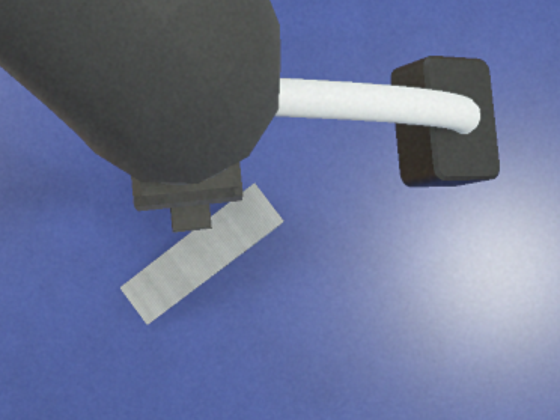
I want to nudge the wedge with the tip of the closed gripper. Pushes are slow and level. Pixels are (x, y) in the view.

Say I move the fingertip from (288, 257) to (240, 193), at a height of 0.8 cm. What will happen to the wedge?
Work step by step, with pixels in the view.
In the view, it goes mostly up.
The center of mass is at (218, 241).
The push's line passes right of the center of mass.
Pushing up, right of the center of mass, turns it counterclockwise.
Answer: It slides, and turns counterclockwise by about 40° (seen from above).
